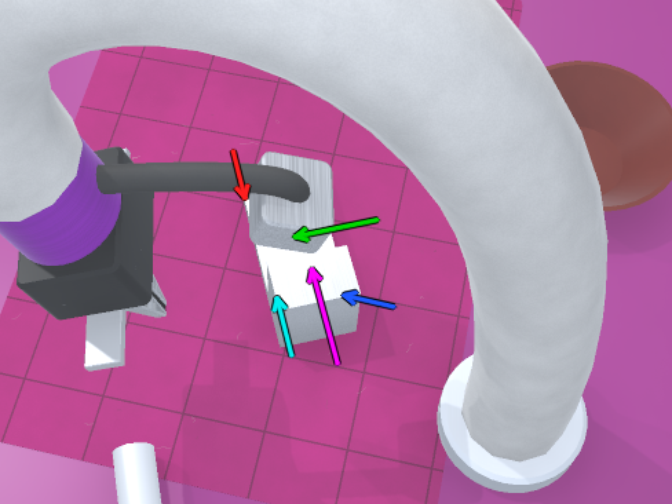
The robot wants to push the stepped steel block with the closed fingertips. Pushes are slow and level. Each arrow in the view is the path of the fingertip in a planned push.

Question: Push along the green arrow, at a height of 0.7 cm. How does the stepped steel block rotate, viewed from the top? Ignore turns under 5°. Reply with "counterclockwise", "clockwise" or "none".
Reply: counterclockwise
